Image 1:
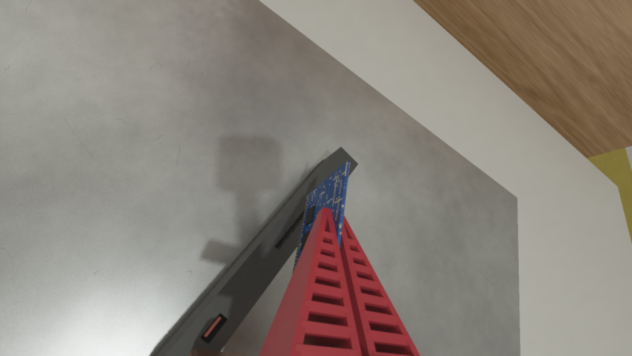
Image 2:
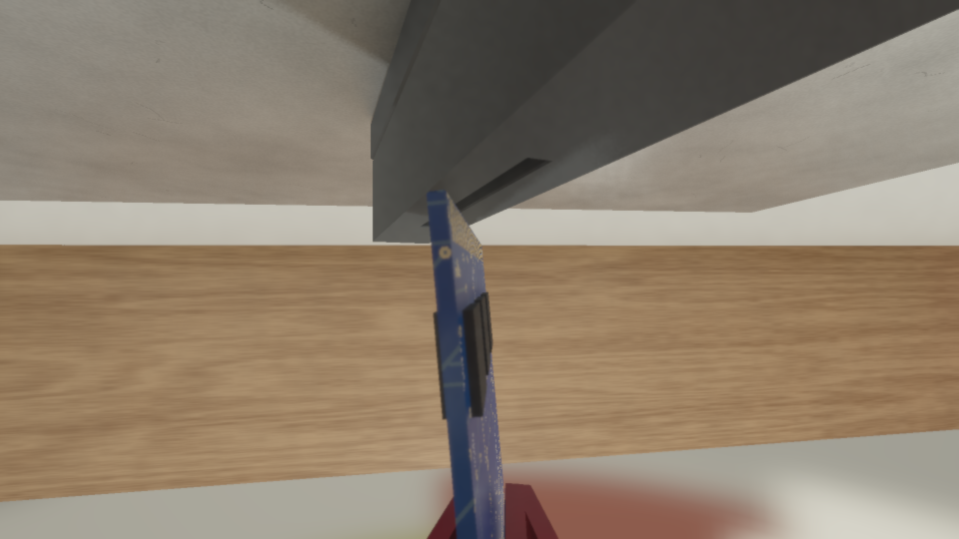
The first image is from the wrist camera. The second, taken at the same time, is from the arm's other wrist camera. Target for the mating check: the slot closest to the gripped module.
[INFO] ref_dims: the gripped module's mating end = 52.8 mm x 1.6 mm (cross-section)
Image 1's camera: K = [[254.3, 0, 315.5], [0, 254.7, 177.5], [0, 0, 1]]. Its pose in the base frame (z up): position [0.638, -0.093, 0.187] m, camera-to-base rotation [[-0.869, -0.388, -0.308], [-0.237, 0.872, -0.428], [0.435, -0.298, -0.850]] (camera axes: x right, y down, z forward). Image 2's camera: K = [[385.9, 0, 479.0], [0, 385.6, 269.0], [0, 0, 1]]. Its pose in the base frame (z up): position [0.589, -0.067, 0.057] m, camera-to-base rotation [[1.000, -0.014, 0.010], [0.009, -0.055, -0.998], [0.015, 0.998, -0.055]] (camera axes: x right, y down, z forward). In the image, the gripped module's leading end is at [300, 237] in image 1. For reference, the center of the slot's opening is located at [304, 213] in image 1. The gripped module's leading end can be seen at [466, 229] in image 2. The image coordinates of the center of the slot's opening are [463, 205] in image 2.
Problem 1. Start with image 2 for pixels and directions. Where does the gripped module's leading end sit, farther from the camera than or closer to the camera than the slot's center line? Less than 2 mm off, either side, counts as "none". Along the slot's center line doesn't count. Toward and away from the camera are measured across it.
closer

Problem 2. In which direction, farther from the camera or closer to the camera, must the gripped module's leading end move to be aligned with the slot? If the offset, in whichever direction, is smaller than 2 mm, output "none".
farther
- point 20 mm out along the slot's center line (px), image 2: [464, 309]
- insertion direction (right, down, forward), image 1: [-0.43, 0.30, 0.85]
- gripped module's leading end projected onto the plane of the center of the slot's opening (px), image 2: [466, 180]
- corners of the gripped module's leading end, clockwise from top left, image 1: [307, 196], [309, 197], [292, 285], [290, 285]
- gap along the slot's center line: 7 mm

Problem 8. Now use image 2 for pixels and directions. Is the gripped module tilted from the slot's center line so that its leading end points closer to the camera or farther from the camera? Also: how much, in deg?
closer, 2 deg

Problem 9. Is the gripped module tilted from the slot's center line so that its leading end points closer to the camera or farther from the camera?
closer

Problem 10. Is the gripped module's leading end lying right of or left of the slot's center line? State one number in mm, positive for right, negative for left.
0
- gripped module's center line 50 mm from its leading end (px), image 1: [339, 218]

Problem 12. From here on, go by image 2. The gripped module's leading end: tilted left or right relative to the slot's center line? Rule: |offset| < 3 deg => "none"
left

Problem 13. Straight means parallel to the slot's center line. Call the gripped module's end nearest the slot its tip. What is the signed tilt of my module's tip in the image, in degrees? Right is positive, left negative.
-4°
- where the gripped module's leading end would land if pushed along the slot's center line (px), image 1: [295, 238]

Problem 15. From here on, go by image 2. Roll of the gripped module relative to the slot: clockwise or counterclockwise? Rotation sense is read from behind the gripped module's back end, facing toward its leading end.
counterclockwise
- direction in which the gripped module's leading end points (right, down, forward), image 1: [-0.37, 0.36, 0.86]
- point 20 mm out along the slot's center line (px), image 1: [318, 207]
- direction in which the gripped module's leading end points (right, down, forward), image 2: [-0.09, -1.00, 0.02]
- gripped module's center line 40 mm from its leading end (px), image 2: [491, 502]
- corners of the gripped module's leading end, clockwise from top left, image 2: [427, 192], [447, 190], [481, 243], [474, 244]

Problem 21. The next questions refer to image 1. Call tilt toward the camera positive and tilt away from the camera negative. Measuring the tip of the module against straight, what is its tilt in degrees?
-2°

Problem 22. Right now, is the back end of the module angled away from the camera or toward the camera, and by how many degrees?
Toward the camera, 2 degrees
